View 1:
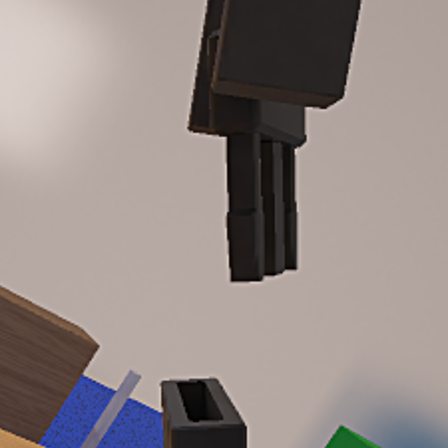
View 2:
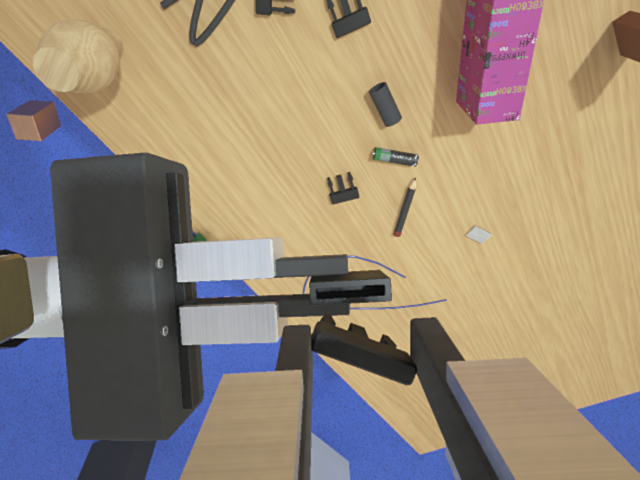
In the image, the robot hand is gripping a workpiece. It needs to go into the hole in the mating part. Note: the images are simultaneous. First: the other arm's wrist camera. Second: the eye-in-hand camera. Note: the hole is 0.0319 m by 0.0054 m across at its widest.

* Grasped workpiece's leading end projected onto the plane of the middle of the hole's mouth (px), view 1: (270, 395)
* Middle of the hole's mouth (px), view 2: (350, 291)
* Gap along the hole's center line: 20.2 mm
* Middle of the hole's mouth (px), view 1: (197, 399)
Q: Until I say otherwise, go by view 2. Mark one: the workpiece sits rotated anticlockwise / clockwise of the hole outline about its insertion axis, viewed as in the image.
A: clockwise
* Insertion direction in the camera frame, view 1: [0.05, 0.99, 0.15]
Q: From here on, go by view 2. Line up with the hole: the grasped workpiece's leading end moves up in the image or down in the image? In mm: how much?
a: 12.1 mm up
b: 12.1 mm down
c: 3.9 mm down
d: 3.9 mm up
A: a
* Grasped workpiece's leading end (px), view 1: (266, 275)
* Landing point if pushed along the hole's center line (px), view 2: (352, 318)
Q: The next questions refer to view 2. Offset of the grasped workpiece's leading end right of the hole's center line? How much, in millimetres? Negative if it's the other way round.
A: +0.7
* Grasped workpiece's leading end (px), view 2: (355, 329)
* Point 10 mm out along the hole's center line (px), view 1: (195, 340)
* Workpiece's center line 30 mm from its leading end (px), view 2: (362, 353)
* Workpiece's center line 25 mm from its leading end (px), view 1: (262, 119)
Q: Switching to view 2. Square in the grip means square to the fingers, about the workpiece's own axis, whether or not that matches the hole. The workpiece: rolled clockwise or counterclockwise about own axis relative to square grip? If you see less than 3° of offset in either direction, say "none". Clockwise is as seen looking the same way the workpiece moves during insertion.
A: Clockwise
